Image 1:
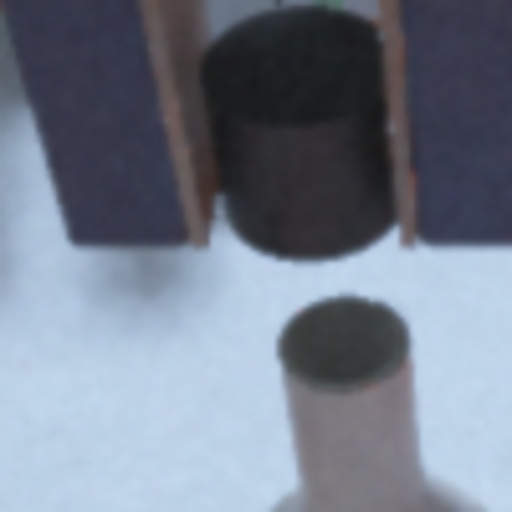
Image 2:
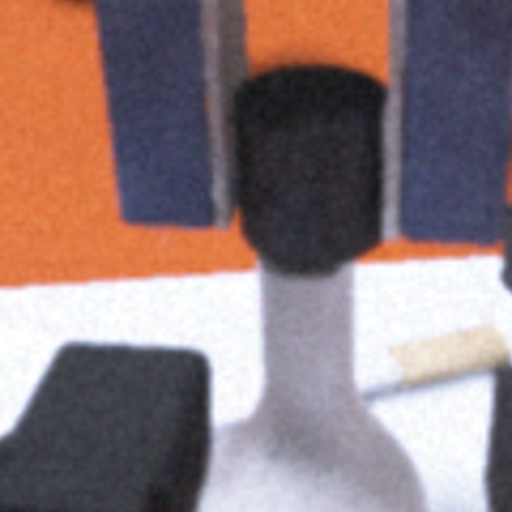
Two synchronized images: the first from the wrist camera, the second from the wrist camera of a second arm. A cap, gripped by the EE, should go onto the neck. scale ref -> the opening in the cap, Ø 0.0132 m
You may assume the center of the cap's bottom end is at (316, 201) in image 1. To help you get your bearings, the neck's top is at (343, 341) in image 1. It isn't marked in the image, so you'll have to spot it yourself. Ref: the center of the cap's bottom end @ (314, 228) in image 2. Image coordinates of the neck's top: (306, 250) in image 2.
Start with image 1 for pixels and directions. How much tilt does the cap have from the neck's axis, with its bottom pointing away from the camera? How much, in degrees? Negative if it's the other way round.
0
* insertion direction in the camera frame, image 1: [0.00, 0.69, 0.73]
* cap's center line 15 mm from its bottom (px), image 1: (299, 72)
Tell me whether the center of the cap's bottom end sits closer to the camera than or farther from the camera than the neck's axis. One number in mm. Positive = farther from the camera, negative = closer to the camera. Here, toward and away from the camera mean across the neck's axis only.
9.5
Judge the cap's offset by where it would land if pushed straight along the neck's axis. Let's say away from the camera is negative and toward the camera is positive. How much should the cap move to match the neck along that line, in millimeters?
+9.5 mm
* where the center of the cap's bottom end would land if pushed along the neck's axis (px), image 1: (325, 270)
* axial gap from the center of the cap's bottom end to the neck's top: 9.0 mm
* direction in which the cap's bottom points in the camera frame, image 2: [0.02, 0.79, 0.62]
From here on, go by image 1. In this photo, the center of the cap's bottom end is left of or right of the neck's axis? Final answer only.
left
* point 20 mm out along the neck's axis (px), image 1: (323, 179)
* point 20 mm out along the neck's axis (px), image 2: (302, 100)
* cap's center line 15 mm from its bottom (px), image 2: (312, 105)
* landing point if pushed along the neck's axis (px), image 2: (316, 294)
